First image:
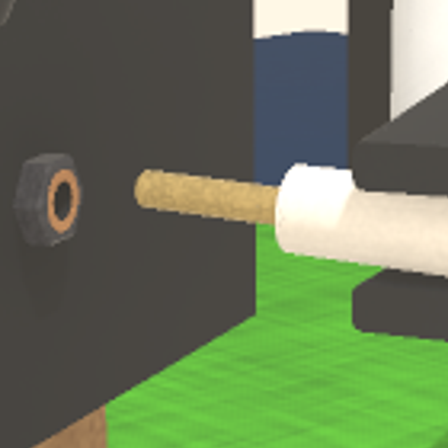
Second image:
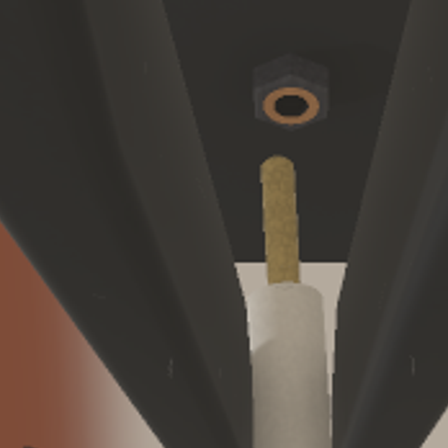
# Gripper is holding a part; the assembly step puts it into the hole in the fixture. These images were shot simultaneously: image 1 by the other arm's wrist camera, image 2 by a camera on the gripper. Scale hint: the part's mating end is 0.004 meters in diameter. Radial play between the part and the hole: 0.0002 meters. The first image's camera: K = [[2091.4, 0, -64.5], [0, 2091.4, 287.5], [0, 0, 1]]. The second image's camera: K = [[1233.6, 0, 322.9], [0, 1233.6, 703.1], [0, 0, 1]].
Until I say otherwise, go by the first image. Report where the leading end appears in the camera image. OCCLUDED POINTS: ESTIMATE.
[140, 187]
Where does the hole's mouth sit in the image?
[62, 200]
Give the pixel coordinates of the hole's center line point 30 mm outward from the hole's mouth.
[320, 222]
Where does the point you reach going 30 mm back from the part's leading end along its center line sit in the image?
[404, 223]
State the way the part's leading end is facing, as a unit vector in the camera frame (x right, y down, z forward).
[-0.83, -0.15, 0.54]
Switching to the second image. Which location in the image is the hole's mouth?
[291, 106]
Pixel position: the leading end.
[277, 162]
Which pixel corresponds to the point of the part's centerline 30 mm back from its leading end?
[290, 396]
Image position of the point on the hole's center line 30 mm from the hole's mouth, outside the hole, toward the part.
[294, 329]
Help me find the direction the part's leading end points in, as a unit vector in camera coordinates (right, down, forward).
[-0.06, -0.99, 0.15]
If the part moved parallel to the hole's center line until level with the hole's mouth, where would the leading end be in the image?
[276, 98]
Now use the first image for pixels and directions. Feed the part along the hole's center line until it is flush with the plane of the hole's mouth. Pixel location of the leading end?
[68, 181]
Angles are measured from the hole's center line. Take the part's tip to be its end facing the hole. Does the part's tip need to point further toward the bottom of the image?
Yes
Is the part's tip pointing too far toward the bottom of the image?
No
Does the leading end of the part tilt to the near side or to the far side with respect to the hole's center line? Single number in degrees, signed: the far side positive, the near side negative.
1.3
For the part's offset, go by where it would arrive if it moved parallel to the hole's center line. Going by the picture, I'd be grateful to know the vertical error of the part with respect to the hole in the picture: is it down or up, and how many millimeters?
Up, 2.1 mm
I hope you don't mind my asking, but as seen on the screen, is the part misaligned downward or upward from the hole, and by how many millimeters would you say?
Upward, 2.1 mm
